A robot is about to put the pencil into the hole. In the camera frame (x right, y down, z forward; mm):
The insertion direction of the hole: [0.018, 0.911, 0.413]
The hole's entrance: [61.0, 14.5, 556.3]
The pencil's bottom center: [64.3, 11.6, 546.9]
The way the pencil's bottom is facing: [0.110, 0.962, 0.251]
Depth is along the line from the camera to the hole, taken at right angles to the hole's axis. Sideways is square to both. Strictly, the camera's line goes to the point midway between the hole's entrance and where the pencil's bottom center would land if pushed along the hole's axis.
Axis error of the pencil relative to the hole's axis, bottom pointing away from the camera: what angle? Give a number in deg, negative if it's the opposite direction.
-9

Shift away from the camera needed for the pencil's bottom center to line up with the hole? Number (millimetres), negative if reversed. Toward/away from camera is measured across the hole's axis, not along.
+6.9

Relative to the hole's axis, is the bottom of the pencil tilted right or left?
Right

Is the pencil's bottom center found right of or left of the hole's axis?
Right
